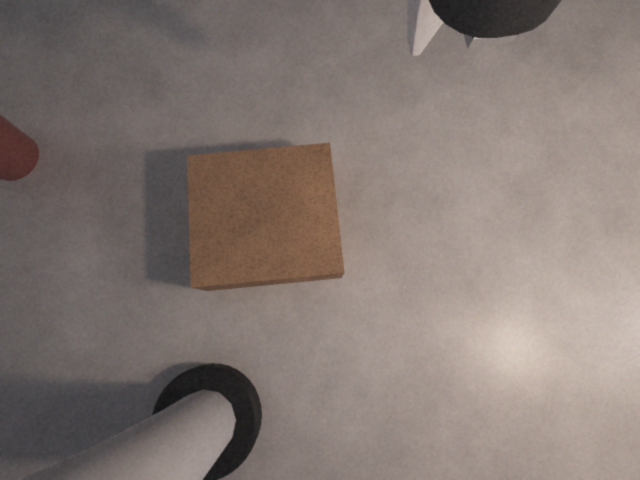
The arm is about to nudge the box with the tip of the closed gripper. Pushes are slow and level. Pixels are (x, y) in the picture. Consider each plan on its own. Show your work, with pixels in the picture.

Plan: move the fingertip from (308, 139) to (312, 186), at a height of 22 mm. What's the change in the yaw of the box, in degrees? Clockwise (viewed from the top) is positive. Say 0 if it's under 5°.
Center of mass: (267, 218)
Looking along the push, its line passes 45 mm left of the center of mass.
Pushing on the left turns it clockwise.
Answer: 17

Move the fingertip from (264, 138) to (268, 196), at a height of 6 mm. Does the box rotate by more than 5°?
Center of mass: (267, 218)
Looking along the push, its line passes 1 mm left of the center of mass.
That leaves almost no lever to turn it.
Answer: No

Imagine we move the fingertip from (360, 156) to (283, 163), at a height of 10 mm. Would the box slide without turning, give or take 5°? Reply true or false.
Center of mass: (267, 218)
Looking along the push, its line passes 58 mm right of the center of mass.
Pushing on the right turns it counterclockwise.
Answer: false

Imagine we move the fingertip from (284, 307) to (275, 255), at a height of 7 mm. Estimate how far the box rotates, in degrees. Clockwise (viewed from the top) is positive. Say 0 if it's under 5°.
Center of mass: (267, 218)
The line of the push goes through the center of mass.
That leaves almost no lever to turn it.
Answer: 0

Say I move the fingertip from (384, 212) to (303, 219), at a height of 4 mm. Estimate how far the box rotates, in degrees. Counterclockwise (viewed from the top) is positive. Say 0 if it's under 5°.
Center of mass: (267, 218)
Looking along the push, its line passes 1 mm right of the center of mass.
That leaves almost no lever to turn it.
Answer: 0

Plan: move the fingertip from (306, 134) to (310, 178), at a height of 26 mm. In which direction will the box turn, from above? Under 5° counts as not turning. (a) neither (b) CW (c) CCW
Center of mass: (267, 218)
Looking along the push, its line passes 43 mm left of the center of mass.
Pushing on the left turns it clockwise.
Answer: b
